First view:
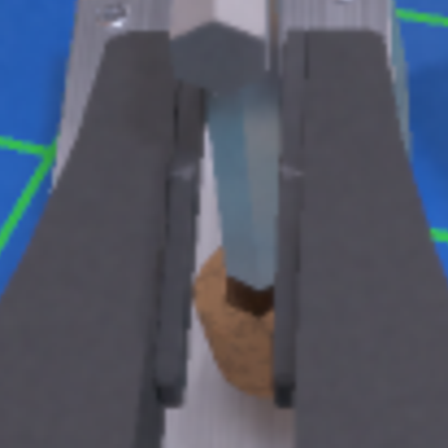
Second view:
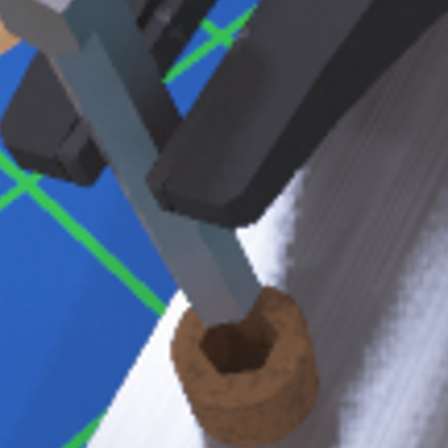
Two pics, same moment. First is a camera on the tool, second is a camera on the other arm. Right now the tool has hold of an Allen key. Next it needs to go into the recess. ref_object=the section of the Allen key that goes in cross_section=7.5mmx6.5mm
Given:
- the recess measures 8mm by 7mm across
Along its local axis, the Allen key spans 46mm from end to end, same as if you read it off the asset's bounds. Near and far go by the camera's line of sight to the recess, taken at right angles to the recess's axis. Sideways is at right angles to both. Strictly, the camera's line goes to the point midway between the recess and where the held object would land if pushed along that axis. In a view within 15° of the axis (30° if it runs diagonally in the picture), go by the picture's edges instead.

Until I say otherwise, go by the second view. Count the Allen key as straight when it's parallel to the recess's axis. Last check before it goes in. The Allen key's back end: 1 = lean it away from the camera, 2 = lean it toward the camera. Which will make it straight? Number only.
2
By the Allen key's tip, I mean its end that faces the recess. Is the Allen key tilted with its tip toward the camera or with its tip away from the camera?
It's tilted 5° with its tip toward the camera.
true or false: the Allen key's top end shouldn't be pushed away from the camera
true
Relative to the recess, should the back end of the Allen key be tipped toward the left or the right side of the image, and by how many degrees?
Toward the right side, 6 degrees
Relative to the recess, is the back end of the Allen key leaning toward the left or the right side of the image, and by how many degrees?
Toward the left side, 6 degrees
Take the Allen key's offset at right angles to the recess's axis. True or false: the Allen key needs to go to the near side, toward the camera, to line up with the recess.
True
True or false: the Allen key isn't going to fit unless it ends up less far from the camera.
True
